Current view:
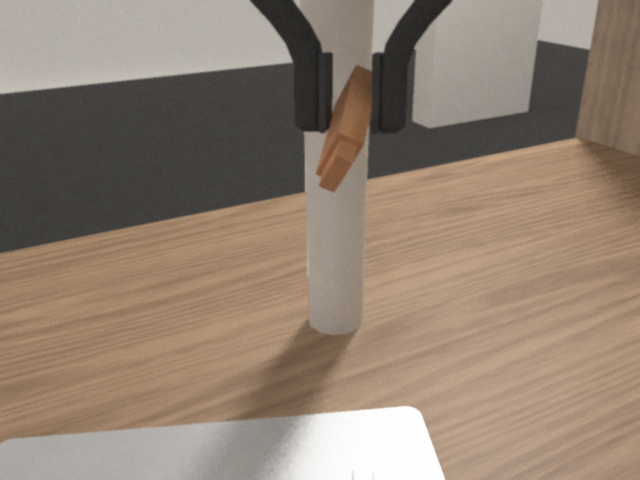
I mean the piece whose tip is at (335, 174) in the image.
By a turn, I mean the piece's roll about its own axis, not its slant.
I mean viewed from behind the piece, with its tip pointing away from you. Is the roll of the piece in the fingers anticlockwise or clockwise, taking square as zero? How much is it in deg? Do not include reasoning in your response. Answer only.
anticlockwise, 26.5 degrees
